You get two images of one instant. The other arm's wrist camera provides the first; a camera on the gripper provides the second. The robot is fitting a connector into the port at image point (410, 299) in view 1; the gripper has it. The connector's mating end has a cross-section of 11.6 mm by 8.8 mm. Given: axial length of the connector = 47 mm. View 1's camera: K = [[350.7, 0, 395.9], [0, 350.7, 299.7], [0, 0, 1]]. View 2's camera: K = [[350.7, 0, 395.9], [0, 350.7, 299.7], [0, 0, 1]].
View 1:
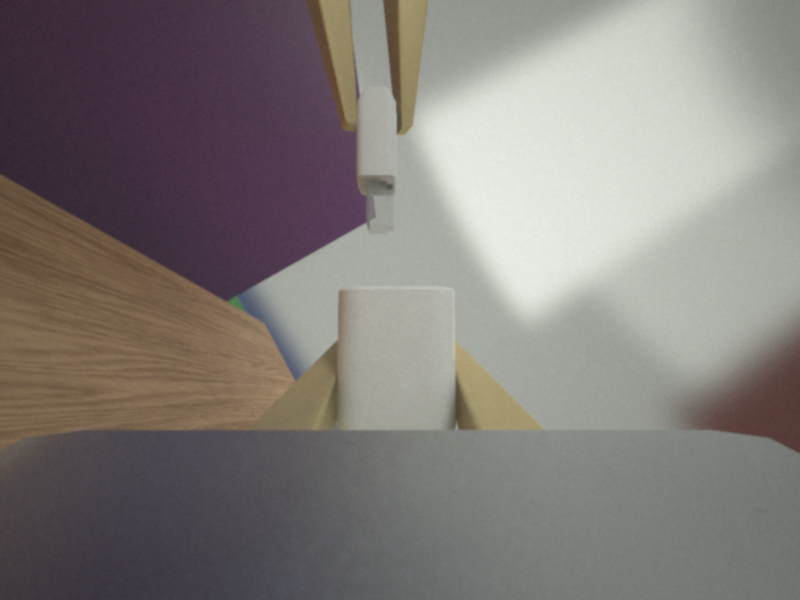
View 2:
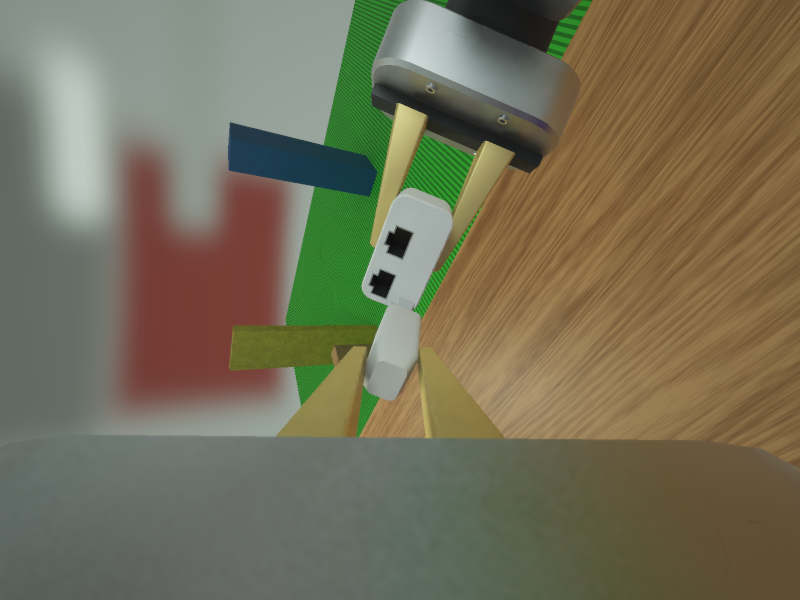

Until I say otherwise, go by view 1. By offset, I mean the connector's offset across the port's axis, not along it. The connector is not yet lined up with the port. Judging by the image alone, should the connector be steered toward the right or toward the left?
Toward the right
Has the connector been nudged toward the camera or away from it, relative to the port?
Toward it
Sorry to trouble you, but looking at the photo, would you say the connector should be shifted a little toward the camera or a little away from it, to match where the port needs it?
away
